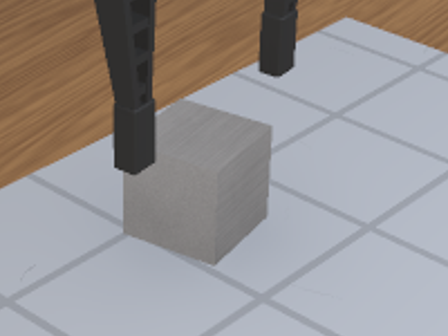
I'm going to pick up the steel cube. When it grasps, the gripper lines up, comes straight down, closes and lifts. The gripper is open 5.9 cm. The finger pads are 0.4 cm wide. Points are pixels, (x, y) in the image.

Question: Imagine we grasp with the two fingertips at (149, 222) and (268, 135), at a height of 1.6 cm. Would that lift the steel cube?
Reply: Yes
